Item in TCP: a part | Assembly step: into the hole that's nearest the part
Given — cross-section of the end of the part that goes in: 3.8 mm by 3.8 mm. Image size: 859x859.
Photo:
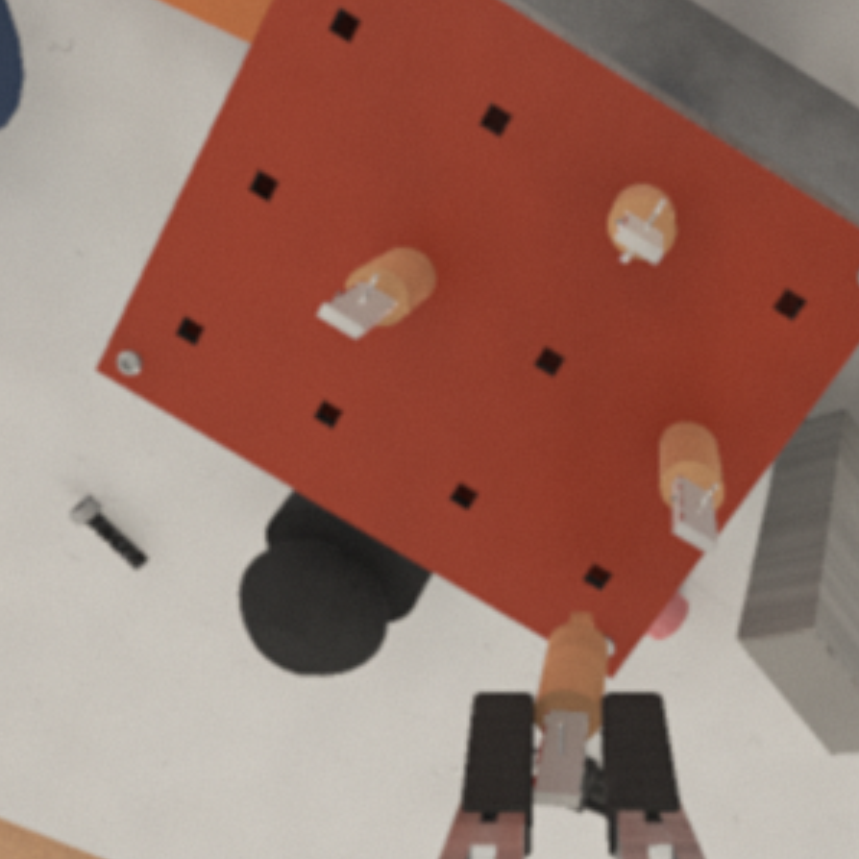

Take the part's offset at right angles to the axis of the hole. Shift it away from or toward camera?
Toward

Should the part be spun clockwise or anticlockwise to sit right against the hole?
clockwise

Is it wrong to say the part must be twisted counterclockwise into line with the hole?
Yes

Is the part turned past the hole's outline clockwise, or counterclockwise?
counterclockwise

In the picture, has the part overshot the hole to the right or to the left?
It has overshot to the left.

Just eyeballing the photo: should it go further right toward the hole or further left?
It should go further right.
